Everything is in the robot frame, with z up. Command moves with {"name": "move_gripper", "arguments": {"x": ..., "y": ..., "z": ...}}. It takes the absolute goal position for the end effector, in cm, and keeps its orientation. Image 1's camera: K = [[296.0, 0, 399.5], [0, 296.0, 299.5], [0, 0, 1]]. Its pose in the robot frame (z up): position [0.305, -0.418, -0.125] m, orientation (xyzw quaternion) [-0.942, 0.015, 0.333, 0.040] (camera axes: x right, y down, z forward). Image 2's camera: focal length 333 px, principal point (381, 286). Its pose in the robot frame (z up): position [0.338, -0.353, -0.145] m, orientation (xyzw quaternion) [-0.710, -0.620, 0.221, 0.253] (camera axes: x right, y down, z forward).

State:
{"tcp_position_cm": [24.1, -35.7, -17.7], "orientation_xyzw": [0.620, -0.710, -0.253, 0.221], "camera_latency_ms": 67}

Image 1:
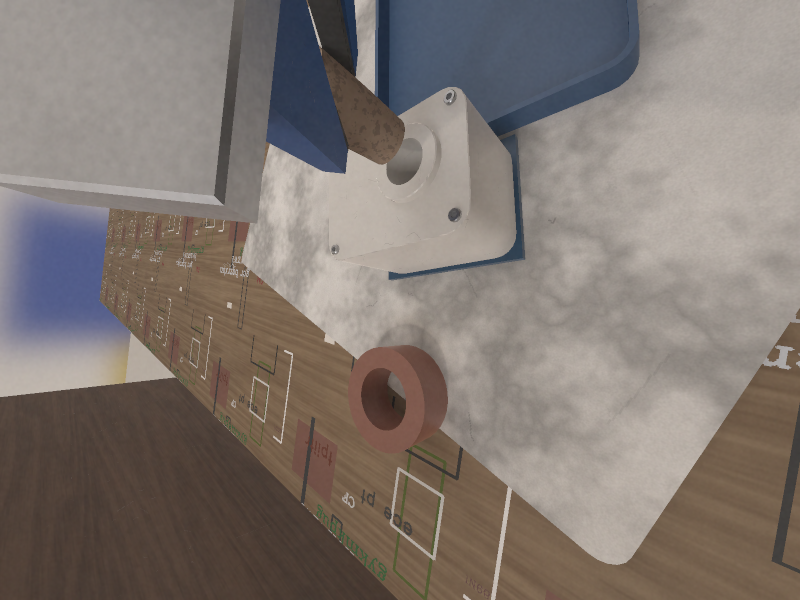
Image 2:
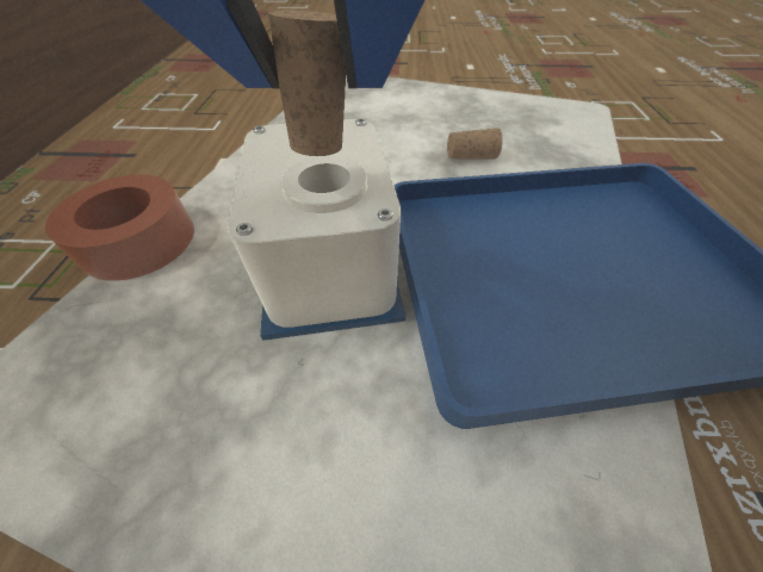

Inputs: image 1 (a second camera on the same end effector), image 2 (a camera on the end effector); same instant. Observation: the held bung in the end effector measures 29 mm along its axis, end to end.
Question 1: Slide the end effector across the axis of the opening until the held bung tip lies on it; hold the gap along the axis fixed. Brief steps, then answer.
Now at [24.1, -35.7, -17.7]
Move by [-0.4, 0.1, 0.0]
x: 24.1 - 0.4 = 23.7
y: -35.7 + 0.1 = -35.6
z: -17.7 + 0.0 = -17.7
=> {"name": "move_gripper", "arguments": {"x": 23.7, "y": -35.6, "z": -17.7}}
